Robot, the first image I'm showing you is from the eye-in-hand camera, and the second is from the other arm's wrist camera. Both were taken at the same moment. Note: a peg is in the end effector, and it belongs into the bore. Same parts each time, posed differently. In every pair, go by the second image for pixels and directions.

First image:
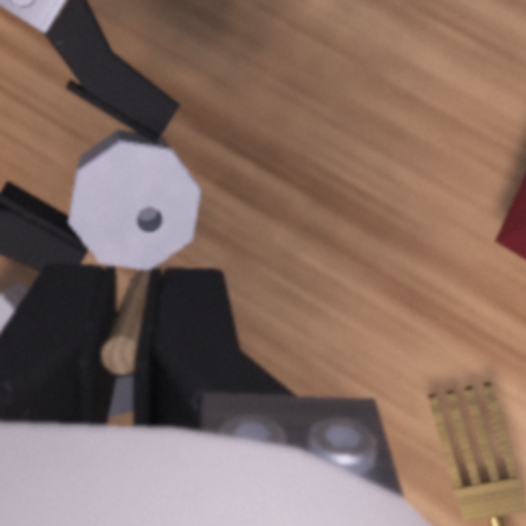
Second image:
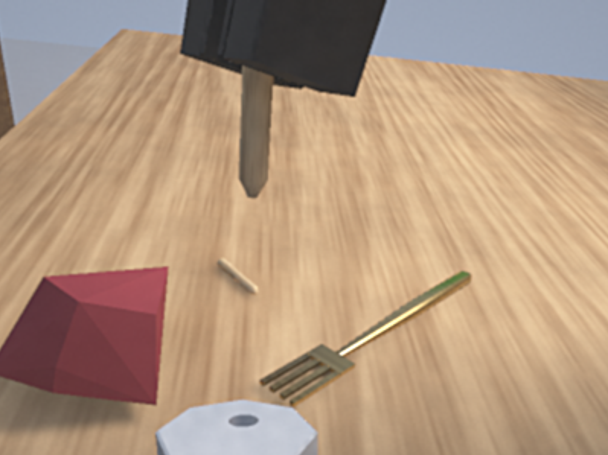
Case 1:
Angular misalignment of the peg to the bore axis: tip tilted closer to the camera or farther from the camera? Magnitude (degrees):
farther, 7.1°

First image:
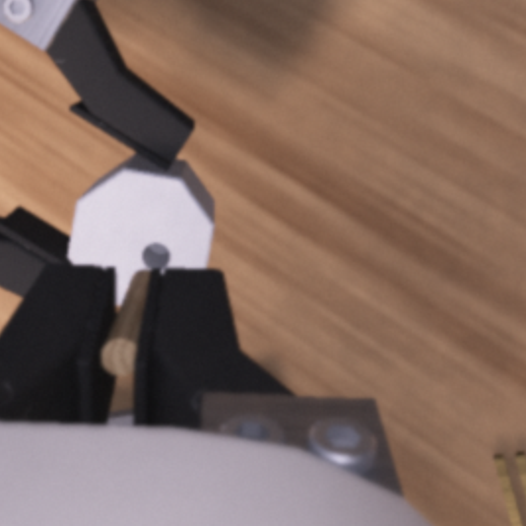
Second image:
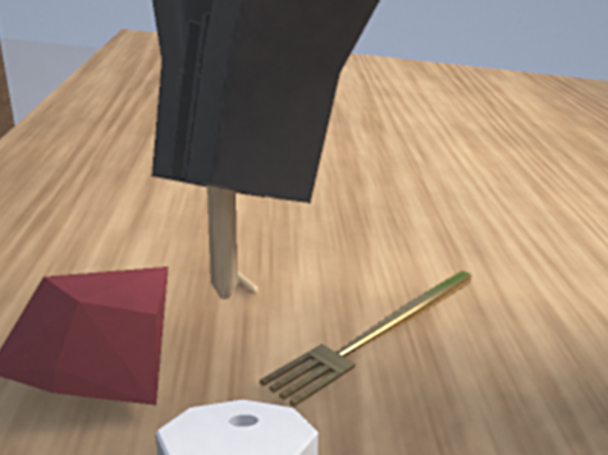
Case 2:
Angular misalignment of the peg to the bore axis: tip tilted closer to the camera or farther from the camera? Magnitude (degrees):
0.0°

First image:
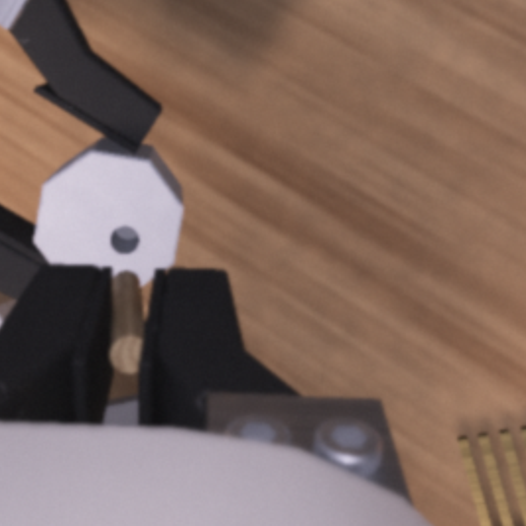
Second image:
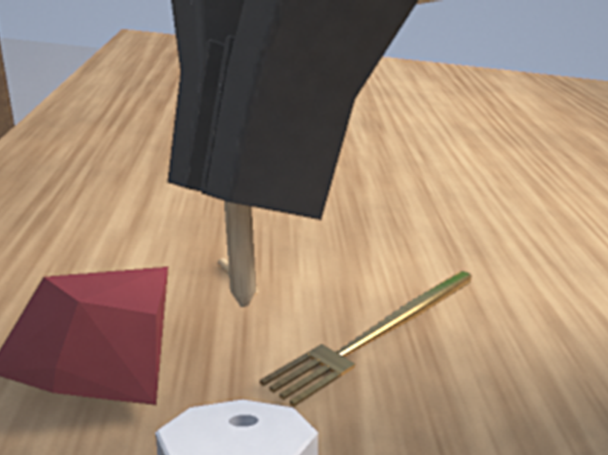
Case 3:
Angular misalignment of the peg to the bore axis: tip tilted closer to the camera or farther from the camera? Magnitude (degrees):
closer, 3.4°
